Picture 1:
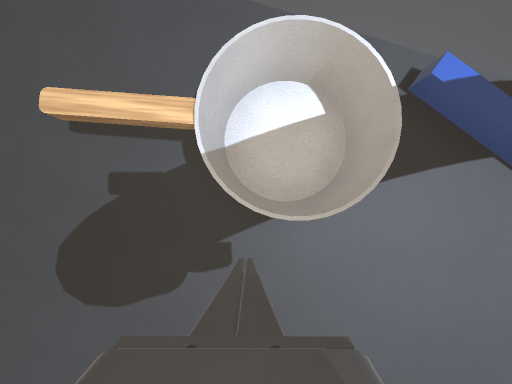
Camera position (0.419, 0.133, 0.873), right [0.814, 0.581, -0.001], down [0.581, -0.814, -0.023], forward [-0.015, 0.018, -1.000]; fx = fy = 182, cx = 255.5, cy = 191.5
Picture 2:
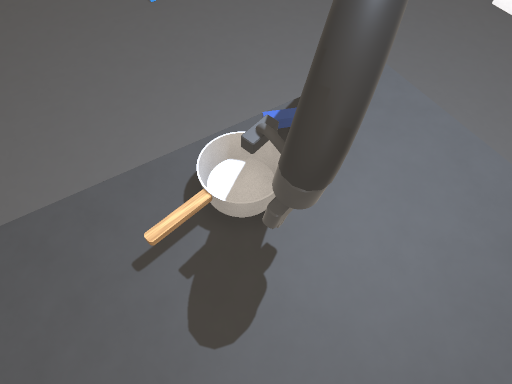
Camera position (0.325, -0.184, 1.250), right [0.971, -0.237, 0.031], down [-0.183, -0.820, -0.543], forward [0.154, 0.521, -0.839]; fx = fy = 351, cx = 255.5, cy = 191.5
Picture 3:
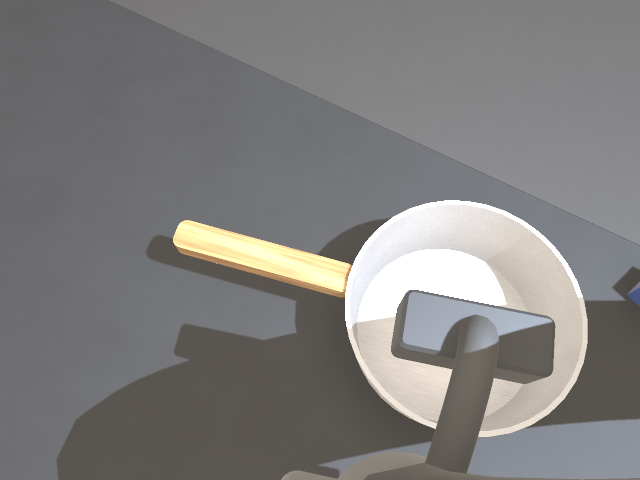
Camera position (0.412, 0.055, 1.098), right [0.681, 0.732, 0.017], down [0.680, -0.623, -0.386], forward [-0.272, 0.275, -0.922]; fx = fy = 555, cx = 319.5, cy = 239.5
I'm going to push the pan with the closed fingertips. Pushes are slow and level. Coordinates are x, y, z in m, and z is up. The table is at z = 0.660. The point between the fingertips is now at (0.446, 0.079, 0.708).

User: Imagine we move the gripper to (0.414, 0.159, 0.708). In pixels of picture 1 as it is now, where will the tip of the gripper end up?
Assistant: (268, 169)

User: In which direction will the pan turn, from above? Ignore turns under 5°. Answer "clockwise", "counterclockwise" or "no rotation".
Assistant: no rotation
